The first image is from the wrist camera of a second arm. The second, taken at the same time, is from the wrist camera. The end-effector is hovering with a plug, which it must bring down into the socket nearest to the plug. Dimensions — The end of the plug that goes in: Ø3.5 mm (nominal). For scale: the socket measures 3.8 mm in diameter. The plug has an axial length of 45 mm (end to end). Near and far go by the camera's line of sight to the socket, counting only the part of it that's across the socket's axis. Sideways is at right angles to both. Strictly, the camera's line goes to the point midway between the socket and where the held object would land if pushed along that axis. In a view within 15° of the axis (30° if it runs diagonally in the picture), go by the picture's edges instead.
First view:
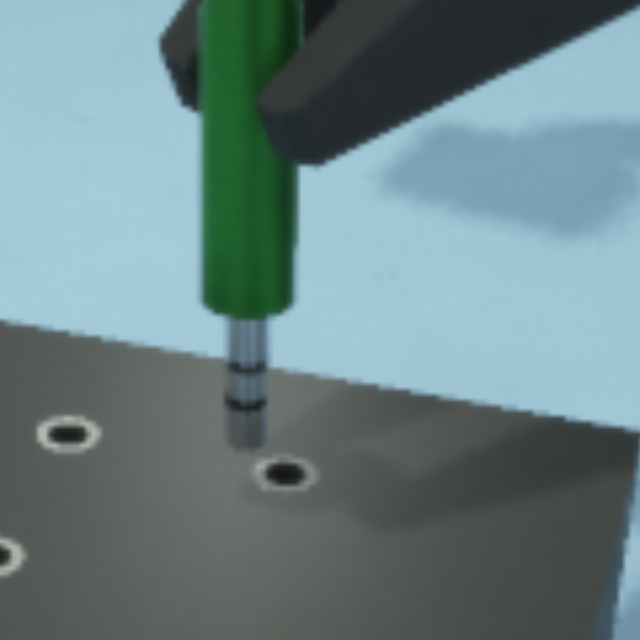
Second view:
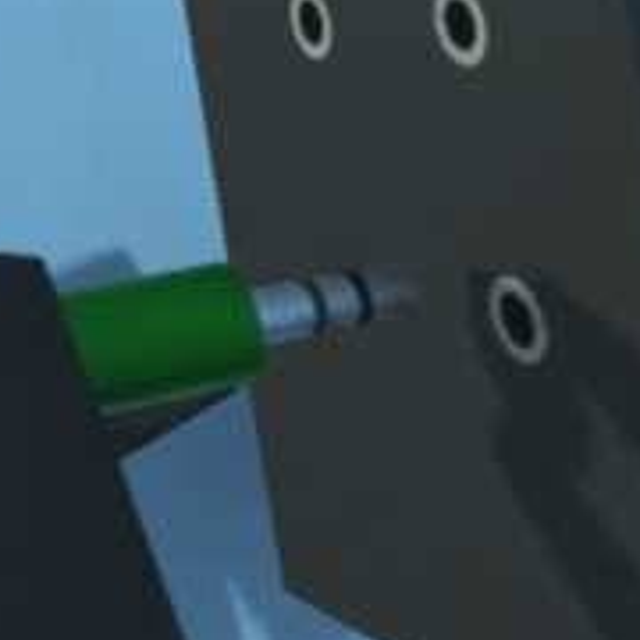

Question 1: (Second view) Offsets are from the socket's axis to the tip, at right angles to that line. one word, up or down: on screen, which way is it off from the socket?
up
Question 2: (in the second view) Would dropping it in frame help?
Yes
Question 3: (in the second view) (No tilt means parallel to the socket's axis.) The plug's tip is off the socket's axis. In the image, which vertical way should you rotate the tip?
Up
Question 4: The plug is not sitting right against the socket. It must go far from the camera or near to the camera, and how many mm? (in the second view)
Near to the camera, by 3 mm.
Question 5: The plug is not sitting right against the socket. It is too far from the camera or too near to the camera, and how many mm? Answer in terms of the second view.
Too far from the camera, by 3 mm.
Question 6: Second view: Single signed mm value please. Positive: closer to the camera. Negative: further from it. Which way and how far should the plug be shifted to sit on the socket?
3
